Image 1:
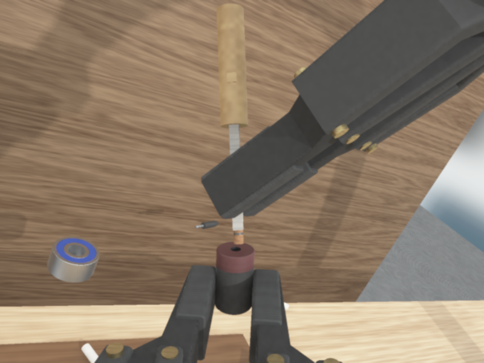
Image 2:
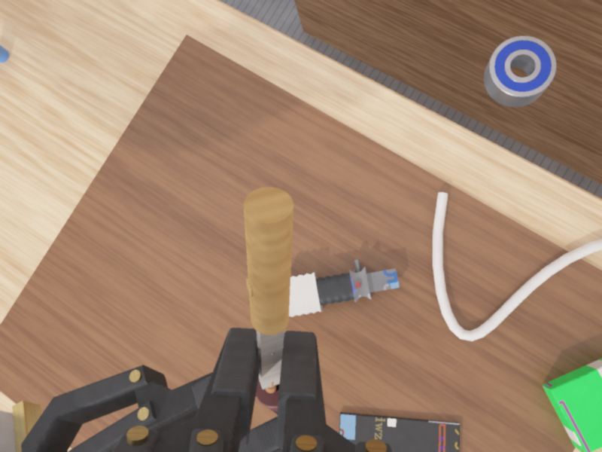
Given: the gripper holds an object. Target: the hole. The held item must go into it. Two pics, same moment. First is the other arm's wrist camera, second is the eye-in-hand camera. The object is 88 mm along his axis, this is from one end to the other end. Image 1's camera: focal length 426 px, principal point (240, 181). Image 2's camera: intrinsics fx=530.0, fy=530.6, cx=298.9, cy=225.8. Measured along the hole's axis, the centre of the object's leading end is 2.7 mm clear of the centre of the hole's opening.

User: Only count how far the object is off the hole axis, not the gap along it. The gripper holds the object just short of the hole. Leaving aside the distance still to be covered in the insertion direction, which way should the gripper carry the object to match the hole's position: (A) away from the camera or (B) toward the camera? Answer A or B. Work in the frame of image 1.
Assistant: A
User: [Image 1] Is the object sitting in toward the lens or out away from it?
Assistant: in
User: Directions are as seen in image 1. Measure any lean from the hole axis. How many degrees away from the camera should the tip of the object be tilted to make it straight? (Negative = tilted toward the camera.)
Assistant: 18°
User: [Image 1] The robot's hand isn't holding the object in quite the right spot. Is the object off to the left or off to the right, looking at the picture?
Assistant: It's off to the right.
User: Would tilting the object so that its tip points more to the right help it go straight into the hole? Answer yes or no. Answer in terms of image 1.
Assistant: no
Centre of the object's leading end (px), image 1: (238, 243)
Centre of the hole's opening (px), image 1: (235, 249)
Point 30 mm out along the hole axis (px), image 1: (239, 171)
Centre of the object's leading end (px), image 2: (270, 388)
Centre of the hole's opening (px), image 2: (274, 385)
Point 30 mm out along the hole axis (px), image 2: (247, 362)
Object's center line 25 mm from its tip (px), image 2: (270, 352)
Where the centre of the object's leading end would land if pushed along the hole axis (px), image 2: (272, 389)
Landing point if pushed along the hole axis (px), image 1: (238, 250)
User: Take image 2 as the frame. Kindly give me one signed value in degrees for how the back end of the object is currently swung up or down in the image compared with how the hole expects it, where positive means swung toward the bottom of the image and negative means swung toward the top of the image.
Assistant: -12°
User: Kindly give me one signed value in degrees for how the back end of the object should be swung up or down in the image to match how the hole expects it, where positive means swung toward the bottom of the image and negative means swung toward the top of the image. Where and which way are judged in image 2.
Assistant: +12°
